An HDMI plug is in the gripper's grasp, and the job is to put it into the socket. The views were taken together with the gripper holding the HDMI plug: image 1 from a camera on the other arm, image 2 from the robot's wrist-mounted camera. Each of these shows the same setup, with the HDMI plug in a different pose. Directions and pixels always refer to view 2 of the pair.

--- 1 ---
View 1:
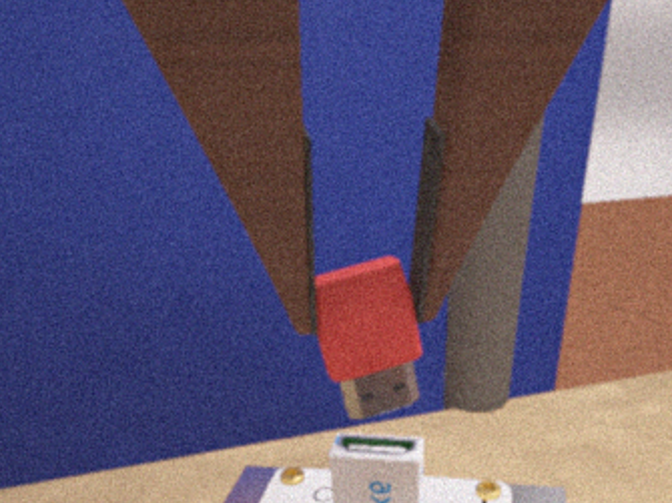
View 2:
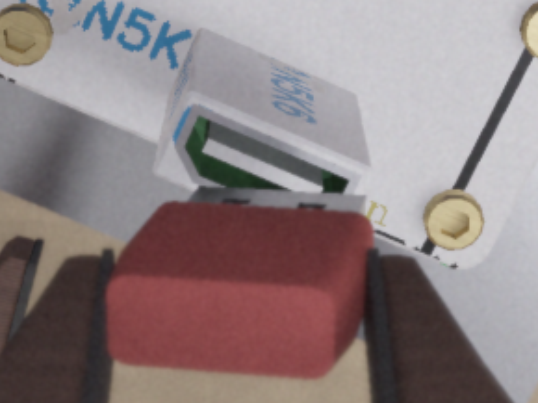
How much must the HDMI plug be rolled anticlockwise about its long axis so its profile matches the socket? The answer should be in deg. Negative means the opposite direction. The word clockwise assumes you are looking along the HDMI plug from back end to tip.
-24.1

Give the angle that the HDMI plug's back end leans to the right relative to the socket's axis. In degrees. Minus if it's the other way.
-9.7

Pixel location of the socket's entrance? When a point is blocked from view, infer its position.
(262, 172)

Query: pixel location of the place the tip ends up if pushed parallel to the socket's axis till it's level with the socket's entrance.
(280, 180)

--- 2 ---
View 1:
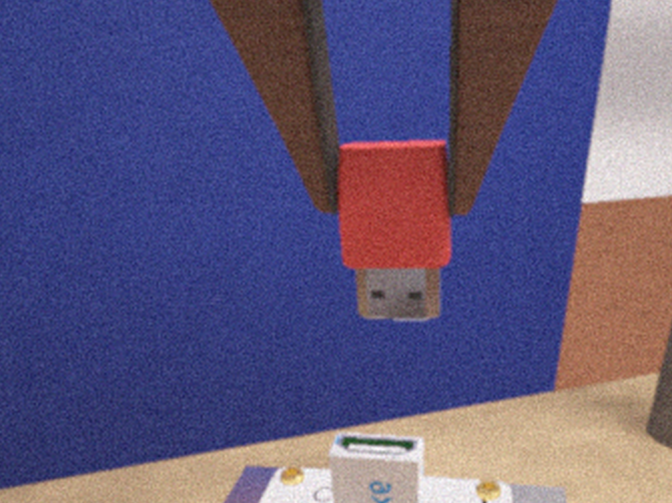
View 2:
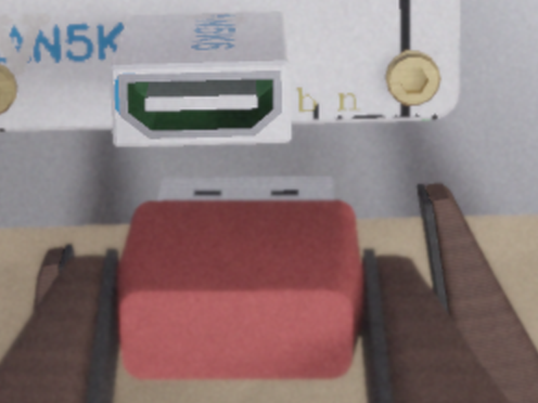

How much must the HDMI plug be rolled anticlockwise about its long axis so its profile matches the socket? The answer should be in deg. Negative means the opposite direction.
0.7

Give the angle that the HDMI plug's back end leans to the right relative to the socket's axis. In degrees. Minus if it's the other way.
-1.6

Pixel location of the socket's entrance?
(200, 105)

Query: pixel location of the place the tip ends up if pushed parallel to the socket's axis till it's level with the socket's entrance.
(248, 110)

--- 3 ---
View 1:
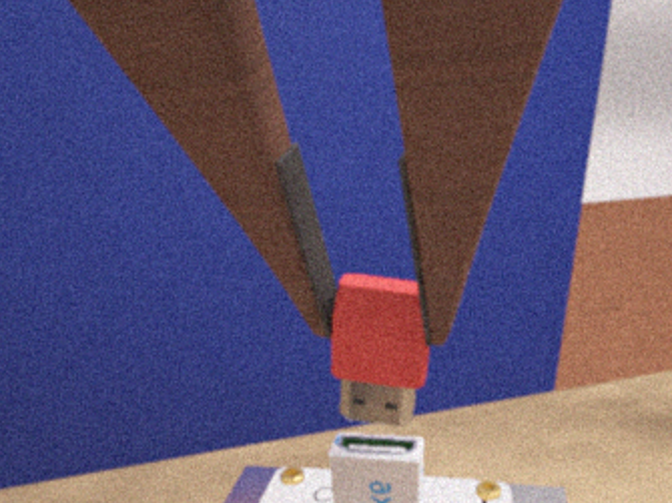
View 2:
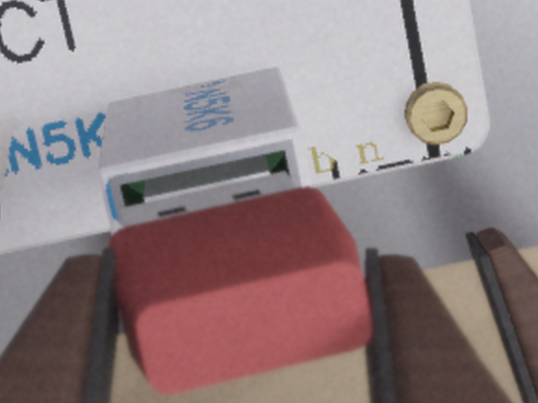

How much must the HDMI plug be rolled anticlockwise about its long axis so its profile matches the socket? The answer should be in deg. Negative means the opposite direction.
1.0

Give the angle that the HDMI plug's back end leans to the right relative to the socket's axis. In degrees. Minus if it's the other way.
5.4

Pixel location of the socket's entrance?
(208, 194)

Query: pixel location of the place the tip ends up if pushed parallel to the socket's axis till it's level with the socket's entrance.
(206, 192)

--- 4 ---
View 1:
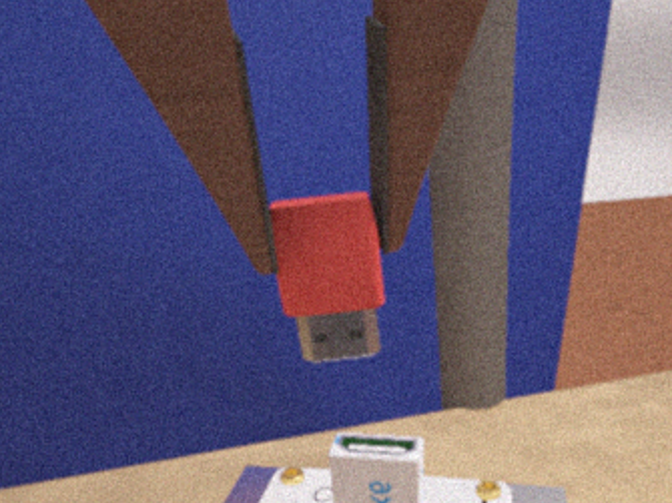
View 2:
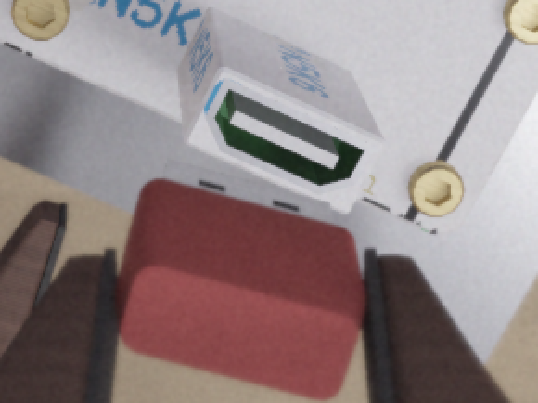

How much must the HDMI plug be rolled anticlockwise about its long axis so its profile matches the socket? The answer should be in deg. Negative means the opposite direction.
-10.3

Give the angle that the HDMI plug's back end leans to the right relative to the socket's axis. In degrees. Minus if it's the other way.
-3.6

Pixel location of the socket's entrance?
(285, 142)

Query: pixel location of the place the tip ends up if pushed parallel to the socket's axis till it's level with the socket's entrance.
(227, 128)
